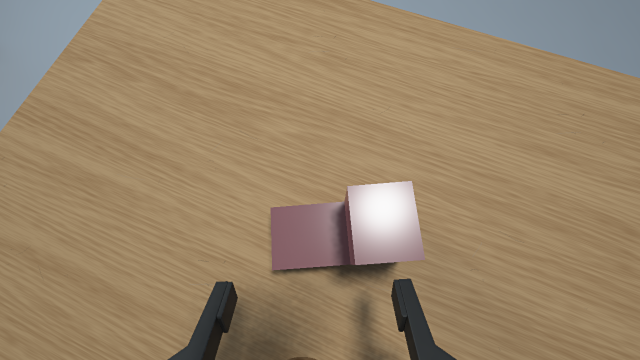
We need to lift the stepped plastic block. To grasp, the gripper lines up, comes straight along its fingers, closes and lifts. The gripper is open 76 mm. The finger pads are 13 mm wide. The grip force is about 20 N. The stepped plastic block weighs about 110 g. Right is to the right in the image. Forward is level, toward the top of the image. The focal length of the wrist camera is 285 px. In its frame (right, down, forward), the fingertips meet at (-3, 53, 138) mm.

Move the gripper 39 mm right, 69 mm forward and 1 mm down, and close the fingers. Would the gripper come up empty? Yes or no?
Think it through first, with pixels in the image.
Open fingertips: (315, 157) and (454, 152)
Their height above the table: 62 mm
Way in: clear.
Between the pads: nothing. They close 5 mm to the side of it.
Answer: Yes

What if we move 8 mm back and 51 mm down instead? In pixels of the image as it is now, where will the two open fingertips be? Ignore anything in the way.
(260, 295) and (377, 294)

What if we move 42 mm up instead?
(196, 300) and (416, 298)

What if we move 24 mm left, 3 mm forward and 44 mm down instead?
(222, 277) and (340, 276)

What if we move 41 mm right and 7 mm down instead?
(319, 288) and (472, 286)
